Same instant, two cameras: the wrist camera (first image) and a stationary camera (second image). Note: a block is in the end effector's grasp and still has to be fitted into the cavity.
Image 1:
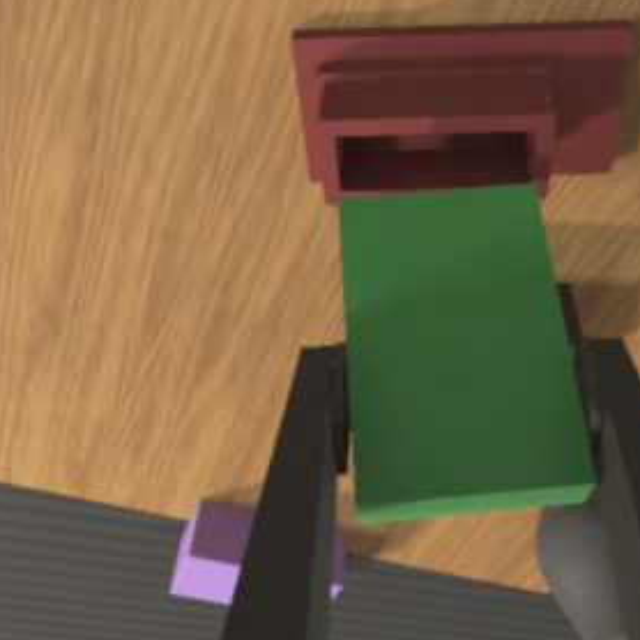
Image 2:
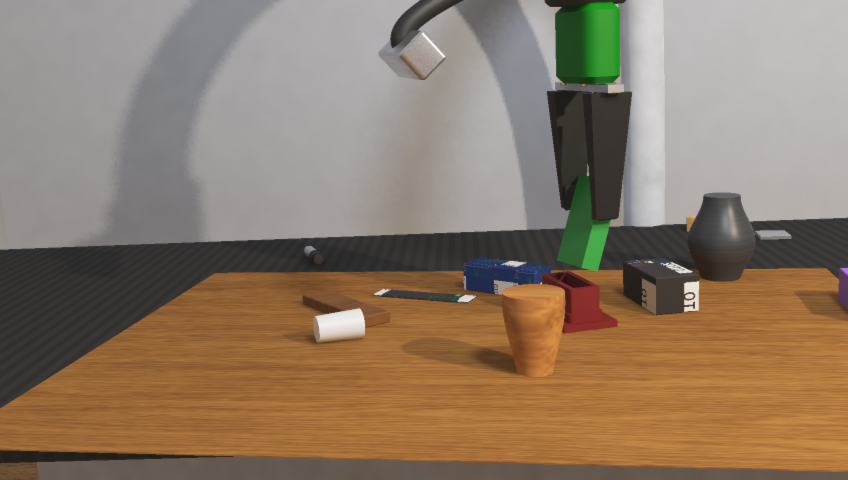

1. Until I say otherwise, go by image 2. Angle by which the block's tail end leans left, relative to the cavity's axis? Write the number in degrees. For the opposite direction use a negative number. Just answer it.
-15
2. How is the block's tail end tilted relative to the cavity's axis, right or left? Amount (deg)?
15 deg right
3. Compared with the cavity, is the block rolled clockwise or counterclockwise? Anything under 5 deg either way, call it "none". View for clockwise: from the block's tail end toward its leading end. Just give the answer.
none
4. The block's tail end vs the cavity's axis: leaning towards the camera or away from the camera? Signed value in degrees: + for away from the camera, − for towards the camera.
12
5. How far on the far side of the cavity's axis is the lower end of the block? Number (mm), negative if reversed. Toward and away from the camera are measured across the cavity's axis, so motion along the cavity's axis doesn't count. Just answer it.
2.0
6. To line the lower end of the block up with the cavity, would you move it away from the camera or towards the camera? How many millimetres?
2.0 mm towards
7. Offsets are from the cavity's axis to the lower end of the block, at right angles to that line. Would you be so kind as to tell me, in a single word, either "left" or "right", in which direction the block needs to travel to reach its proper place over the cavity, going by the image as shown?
left
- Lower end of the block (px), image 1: [436, 207]
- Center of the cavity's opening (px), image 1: [435, 161]
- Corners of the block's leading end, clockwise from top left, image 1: [337, 198], [535, 182], [528, 216], [342, 231]
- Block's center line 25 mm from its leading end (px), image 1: [449, 309]
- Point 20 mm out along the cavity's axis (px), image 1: [439, 216]
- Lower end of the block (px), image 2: [576, 265]
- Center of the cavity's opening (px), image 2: [569, 280]
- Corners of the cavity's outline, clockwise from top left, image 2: [548, 274], [566, 272], [592, 285], [573, 288]
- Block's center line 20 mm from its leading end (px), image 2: [583, 238]
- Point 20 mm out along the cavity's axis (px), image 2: [569, 252]
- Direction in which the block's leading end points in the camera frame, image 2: [-0.25, 0.97, 0.04]
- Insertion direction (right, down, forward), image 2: [0.04, 0.98, 0.19]
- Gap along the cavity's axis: 9.8 mm
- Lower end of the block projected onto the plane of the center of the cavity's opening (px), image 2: [576, 279]
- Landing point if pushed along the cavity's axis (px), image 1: [434, 181]
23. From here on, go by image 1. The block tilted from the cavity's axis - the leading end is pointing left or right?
Left
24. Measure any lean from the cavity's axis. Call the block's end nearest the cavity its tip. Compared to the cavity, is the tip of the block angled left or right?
Left.
